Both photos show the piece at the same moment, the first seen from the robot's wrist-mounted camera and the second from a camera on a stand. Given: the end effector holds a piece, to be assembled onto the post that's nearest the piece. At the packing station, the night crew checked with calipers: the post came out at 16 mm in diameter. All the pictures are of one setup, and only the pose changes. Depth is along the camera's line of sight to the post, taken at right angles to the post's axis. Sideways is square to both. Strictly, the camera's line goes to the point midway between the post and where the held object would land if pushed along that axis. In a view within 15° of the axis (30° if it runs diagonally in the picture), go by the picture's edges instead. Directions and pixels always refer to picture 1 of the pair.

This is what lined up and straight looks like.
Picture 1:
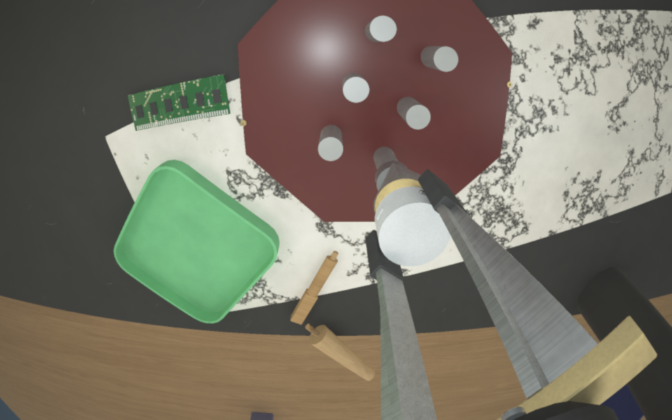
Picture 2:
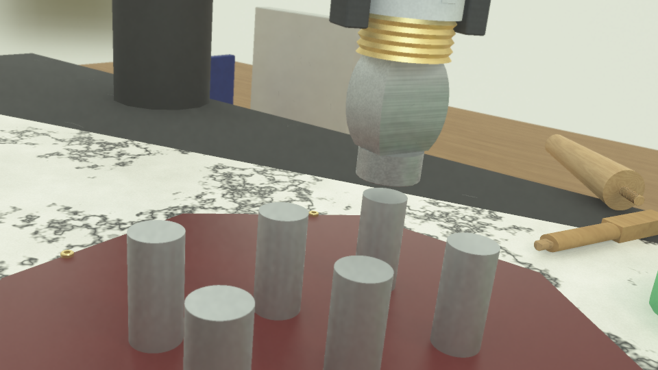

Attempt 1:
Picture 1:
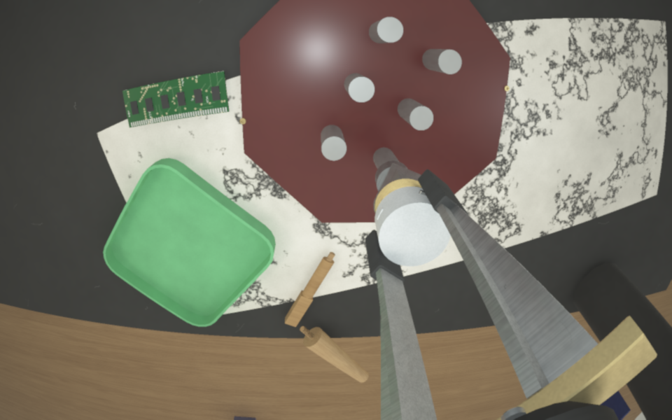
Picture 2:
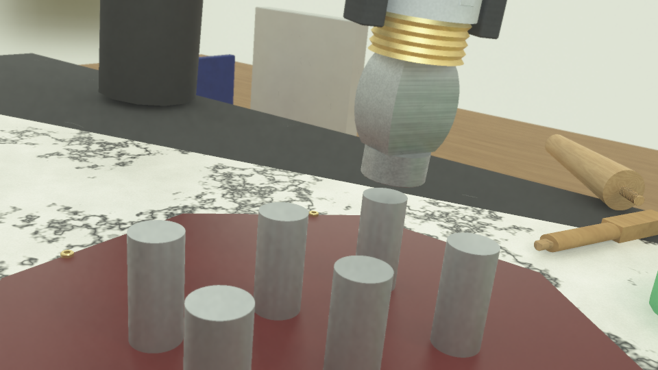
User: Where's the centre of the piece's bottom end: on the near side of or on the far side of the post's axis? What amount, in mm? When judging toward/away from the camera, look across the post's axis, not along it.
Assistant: 2 mm to the near side
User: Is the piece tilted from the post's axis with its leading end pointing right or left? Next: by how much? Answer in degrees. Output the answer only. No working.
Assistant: 3° right
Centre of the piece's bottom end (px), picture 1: [392, 177]

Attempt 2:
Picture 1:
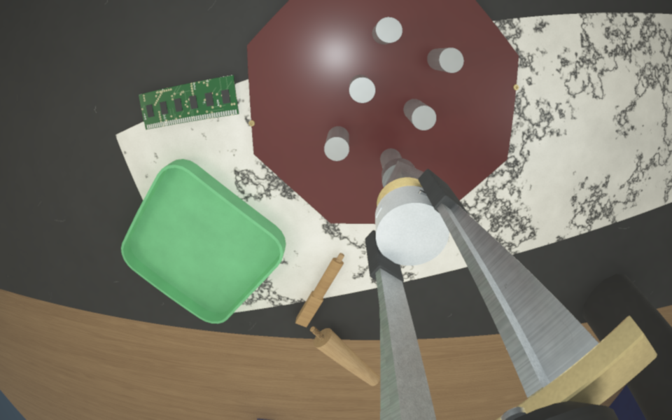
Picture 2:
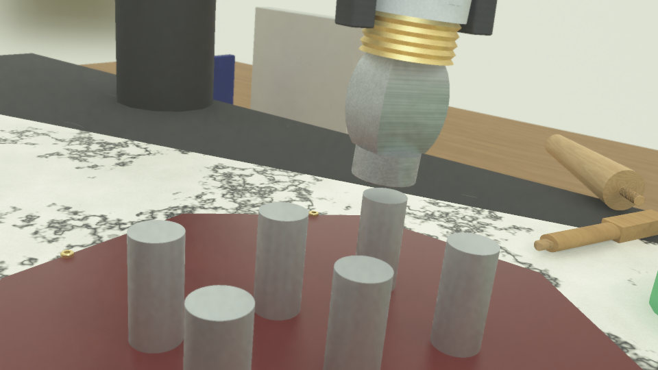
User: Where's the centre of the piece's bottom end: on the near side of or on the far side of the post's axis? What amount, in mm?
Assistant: 2 mm to the near side
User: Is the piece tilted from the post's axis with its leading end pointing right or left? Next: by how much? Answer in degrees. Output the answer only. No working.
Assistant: 3° right
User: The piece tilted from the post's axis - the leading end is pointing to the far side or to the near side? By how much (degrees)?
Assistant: 2° to the near side
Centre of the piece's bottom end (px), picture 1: [399, 174]

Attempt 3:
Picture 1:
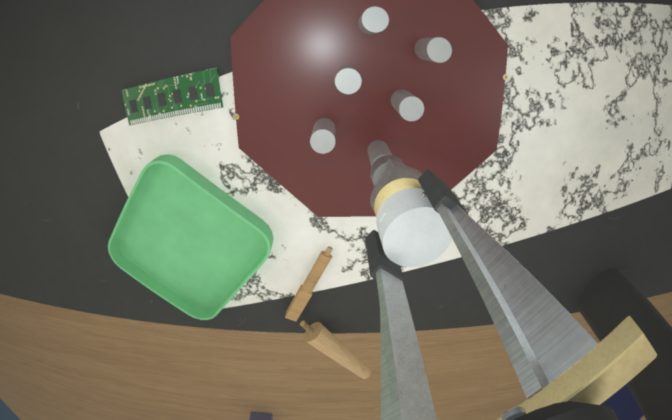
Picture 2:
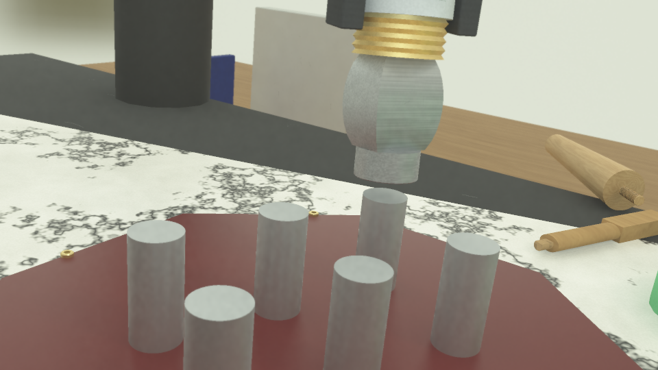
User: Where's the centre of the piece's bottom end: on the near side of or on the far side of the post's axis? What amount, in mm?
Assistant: 2 mm to the far side
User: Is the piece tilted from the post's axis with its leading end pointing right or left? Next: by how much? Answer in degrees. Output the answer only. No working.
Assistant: 2° left
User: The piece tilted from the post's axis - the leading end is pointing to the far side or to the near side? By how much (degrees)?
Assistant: 6° to the near side
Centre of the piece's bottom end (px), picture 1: [387, 171]
